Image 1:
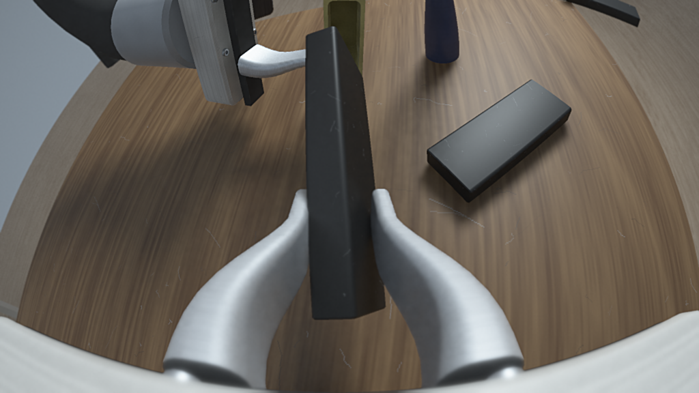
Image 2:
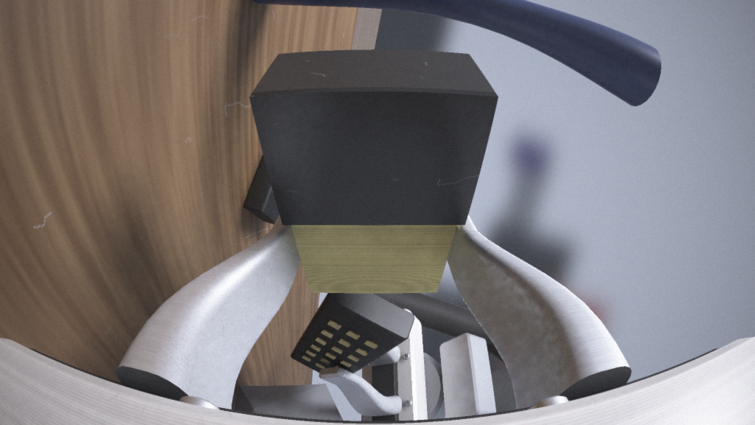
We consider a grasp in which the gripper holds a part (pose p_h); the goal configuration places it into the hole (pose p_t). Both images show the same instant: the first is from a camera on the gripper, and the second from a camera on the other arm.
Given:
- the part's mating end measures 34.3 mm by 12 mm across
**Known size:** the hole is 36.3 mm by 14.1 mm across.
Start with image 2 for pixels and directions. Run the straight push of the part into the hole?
Not yet. Tilt the part's tail end 21 deg right and 4 deg closer to the camera, pivoting on its tip. Twist it 21 deg clockwise, as seen from its tail end. Shift the part 3.0 mm farther from the camera. Then guide it straight in.

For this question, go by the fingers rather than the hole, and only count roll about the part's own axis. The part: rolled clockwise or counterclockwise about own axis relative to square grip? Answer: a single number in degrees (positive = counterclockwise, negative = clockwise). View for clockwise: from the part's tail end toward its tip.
20

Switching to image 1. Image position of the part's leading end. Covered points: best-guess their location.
(336, 58)

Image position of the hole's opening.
(344, 38)

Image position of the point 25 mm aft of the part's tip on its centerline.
(340, 109)

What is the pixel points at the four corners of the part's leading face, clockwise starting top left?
(305, 35), (334, 25), (362, 78), (338, 84)

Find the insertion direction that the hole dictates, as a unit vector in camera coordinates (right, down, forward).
[-0.01, -0.78, 0.62]

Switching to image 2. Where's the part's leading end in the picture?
(373, 307)

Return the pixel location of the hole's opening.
(373, 269)

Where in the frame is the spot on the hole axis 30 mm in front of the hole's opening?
(373, 310)

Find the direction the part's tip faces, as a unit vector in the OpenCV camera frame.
[0.36, -0.60, -0.72]

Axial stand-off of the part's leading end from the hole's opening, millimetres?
21.0 mm

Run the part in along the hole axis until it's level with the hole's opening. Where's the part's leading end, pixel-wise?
(373, 277)

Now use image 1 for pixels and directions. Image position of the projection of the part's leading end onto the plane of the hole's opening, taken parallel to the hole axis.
(337, 38)

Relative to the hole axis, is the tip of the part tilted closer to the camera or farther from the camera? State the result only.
Closer

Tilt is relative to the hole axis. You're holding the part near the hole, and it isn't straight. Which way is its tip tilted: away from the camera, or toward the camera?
toward
